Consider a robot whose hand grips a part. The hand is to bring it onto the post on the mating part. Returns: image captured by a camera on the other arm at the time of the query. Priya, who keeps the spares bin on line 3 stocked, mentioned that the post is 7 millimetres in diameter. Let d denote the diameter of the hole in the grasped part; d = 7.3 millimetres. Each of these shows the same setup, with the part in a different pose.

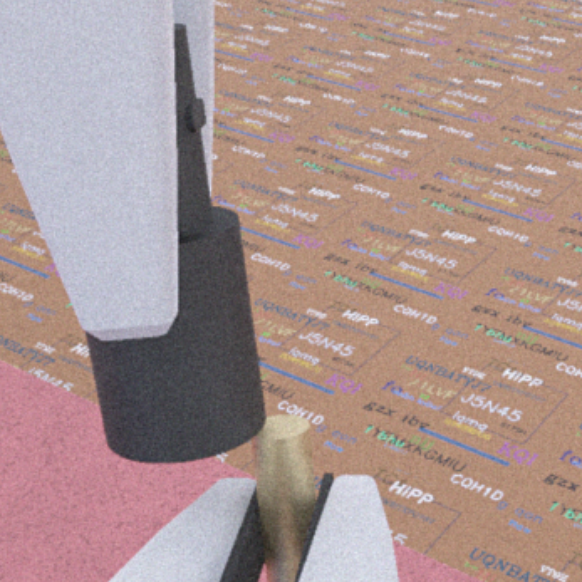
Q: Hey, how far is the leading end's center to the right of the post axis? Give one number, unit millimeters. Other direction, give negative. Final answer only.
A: -11
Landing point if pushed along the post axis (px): [188, 432]

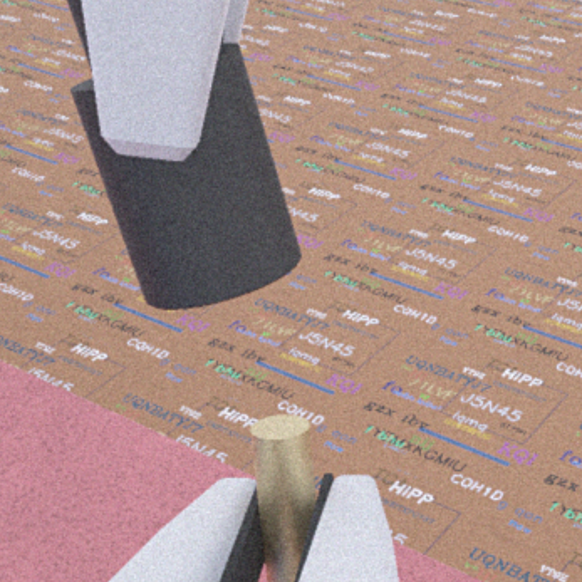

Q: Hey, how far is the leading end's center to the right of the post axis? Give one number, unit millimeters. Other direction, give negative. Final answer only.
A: -5

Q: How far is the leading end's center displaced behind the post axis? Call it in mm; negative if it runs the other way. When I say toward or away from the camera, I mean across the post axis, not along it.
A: 4
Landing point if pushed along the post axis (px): [240, 418]

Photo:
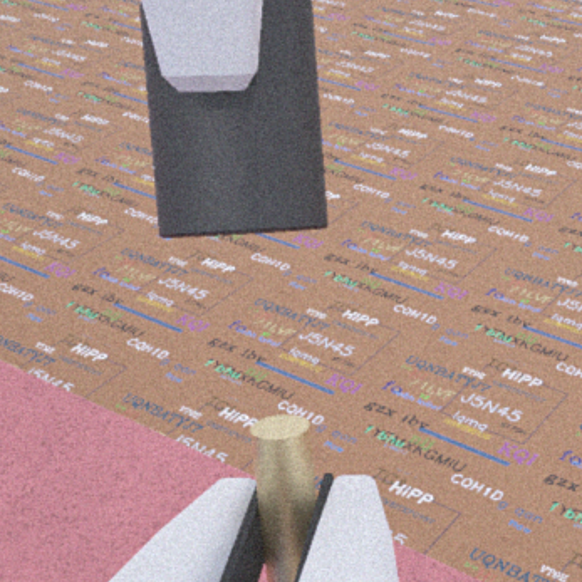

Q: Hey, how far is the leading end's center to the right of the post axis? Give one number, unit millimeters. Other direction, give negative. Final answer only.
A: -2

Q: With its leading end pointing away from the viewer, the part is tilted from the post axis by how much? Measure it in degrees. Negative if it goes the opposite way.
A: -16
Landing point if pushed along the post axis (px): [265, 428]

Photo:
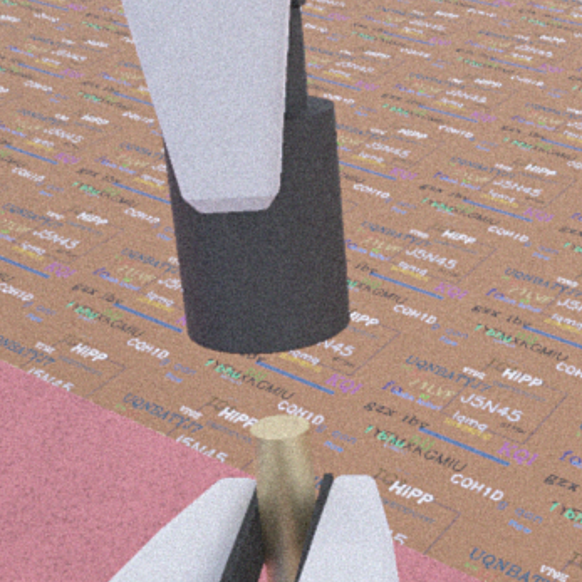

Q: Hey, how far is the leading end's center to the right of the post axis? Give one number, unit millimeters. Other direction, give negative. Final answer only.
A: 0

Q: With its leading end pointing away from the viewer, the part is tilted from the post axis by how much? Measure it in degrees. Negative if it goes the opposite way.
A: 0

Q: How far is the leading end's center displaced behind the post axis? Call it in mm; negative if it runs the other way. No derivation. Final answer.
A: 0
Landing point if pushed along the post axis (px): [279, 426]

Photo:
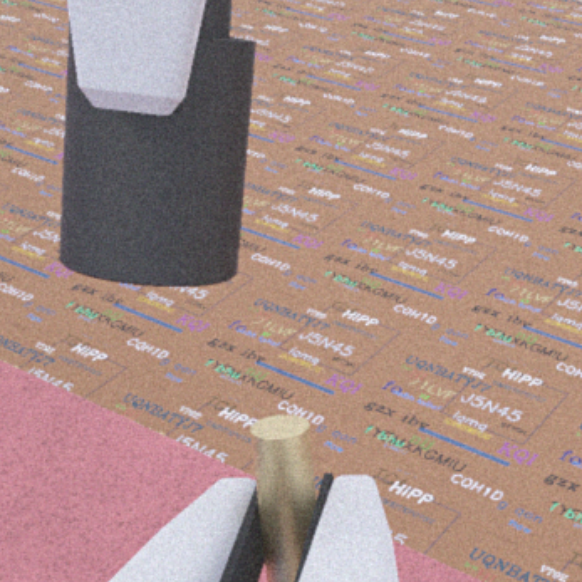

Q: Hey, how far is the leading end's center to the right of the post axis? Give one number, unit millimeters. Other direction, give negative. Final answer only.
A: -12

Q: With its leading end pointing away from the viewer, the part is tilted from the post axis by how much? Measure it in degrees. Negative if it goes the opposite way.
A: -4

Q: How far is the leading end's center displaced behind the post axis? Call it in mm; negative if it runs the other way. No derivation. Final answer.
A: -3
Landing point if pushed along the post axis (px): [175, 451]

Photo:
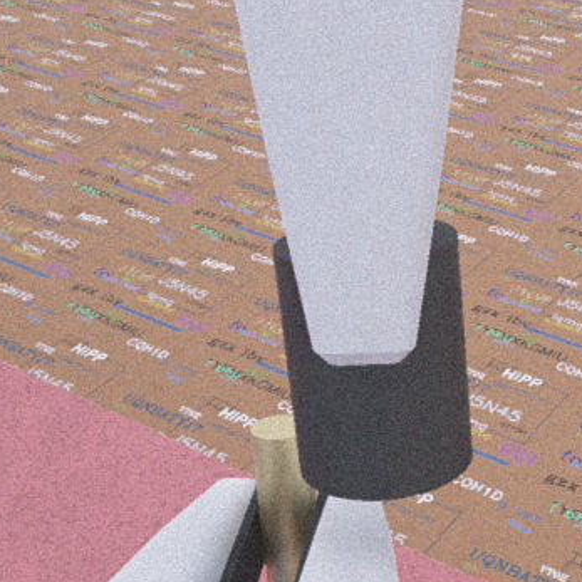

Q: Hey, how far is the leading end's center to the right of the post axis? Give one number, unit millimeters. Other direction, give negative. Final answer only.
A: 12

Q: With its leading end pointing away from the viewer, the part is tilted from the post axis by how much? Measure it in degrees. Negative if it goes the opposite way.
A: -1

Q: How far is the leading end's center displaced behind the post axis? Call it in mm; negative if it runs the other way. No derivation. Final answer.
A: -15
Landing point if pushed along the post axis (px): [387, 475]
